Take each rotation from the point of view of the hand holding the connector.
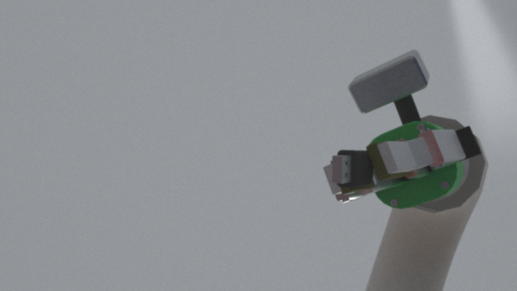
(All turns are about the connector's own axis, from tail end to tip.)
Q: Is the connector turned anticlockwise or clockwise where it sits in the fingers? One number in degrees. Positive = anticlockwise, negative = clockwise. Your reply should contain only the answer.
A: +23

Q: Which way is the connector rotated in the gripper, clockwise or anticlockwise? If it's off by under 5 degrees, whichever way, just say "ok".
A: Anticlockwise

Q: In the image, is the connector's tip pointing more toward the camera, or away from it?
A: Toward
